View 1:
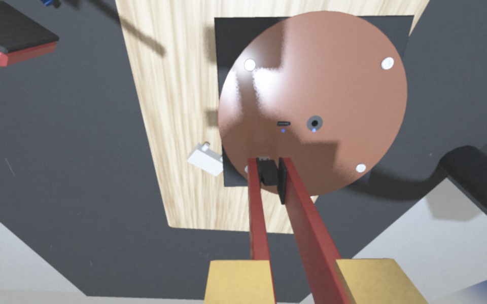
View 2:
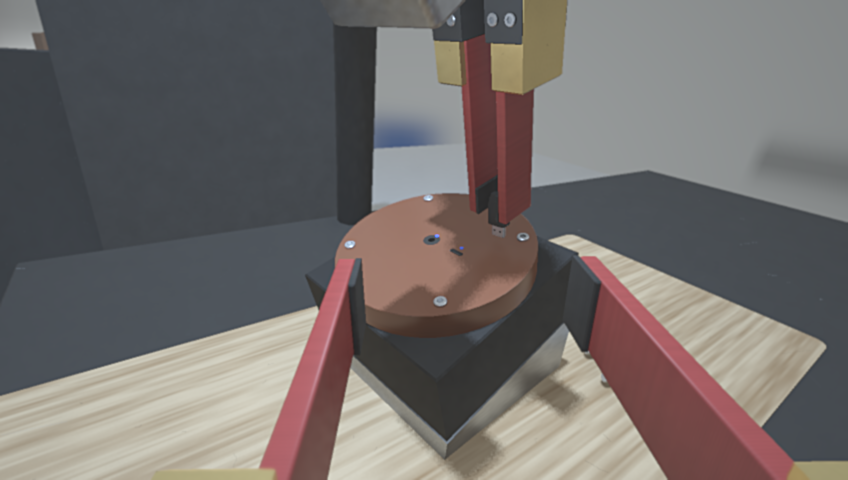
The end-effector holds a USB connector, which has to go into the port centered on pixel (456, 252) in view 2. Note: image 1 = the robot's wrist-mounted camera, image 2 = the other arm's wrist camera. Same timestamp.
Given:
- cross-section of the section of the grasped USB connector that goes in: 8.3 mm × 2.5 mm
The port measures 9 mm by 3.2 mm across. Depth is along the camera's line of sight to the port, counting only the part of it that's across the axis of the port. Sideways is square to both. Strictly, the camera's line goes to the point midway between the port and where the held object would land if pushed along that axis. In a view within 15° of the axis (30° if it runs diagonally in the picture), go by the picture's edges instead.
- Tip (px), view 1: (263, 158)
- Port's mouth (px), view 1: (283, 123)
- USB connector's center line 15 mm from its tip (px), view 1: (268, 171)
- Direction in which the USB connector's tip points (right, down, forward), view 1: [-0.08, -0.52, 0.85]
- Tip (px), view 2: (498, 235)
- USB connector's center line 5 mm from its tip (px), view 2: (498, 227)
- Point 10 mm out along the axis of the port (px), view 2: (454, 237)
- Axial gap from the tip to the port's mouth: 3.9 mm
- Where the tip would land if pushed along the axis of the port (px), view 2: (498, 241)
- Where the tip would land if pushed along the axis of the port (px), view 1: (263, 155)
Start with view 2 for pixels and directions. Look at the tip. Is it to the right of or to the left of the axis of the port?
Right
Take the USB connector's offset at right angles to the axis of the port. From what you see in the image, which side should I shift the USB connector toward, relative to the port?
The left
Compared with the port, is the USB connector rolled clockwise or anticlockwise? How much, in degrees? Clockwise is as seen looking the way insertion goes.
1 deg anticlockwise
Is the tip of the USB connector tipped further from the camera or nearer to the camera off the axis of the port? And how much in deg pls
9 deg nearer
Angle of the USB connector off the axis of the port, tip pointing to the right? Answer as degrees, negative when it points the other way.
-2
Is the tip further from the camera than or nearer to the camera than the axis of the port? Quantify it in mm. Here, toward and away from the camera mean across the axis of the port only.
7.9 mm further
